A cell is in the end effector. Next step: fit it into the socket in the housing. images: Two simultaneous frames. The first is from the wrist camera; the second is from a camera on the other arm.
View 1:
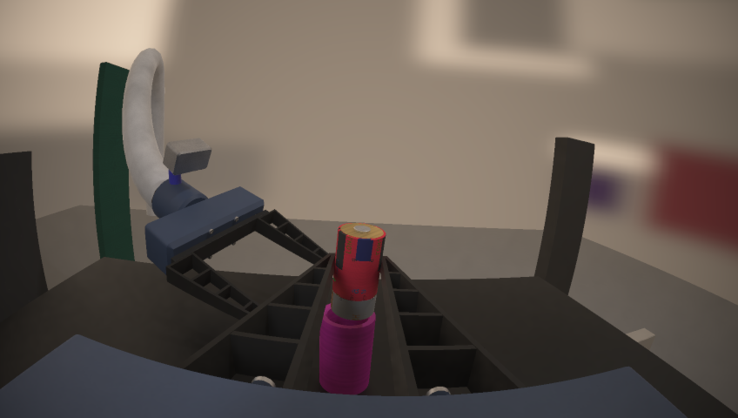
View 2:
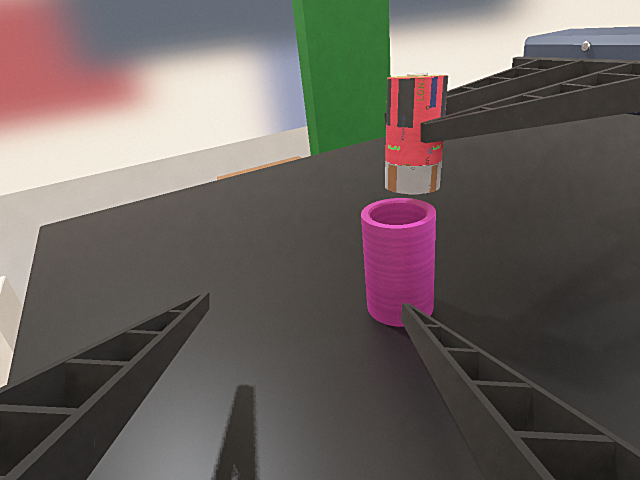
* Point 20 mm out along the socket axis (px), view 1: [349, 285]
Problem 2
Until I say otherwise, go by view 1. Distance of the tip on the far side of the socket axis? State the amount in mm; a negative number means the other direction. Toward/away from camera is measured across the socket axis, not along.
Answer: -9.7
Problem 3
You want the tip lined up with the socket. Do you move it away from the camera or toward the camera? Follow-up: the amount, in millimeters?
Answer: 9.7 mm away
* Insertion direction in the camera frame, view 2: [0.11, 0.88, 0.46]
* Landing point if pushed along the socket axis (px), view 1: [351, 321]
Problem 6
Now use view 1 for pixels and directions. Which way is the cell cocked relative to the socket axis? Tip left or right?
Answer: Left
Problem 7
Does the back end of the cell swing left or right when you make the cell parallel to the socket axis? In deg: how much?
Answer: 2° left
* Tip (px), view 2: [411, 187]
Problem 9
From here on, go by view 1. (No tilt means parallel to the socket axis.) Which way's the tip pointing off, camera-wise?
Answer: Away from the camera.
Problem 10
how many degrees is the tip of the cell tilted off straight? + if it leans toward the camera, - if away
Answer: -5°
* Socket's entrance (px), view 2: [397, 212]
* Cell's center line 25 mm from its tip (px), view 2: [414, 134]
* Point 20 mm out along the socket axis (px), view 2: [396, 172]
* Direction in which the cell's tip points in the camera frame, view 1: [-0.12, 0.96, 0.27]
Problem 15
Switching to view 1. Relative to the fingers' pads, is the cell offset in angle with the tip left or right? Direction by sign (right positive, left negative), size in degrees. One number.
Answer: -3
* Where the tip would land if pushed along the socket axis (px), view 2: [411, 205]
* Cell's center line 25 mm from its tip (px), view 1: [356, 271]
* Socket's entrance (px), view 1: [347, 314]
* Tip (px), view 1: [352, 308]
